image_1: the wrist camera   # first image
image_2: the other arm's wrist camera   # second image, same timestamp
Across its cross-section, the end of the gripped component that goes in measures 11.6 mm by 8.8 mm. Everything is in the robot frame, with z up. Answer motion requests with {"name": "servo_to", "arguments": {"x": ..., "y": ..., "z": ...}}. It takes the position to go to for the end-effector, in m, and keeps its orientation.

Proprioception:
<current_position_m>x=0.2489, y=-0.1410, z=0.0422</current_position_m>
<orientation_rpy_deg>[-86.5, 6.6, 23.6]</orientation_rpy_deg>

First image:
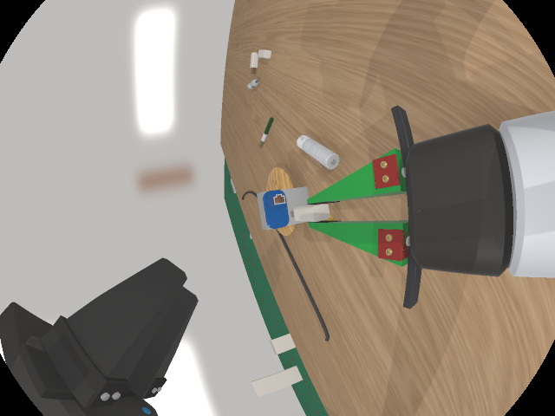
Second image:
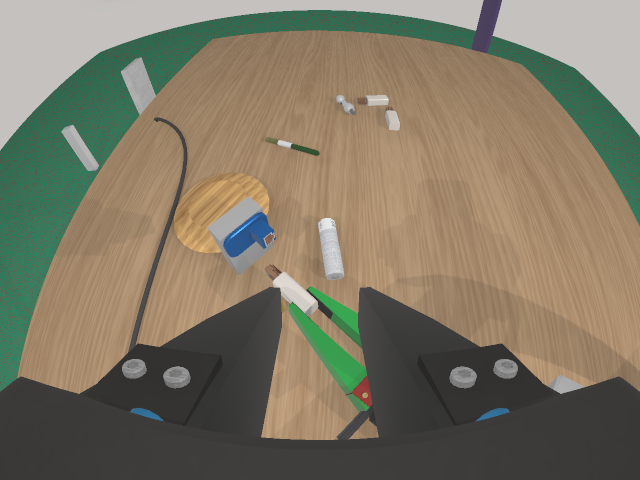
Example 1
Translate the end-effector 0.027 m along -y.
{"name": "servo_to", "arguments": {"x": 0.2489, "y": -0.1680, "z": 0.0422}}

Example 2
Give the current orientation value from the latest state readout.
[-86.5, 6.6, 23.6]
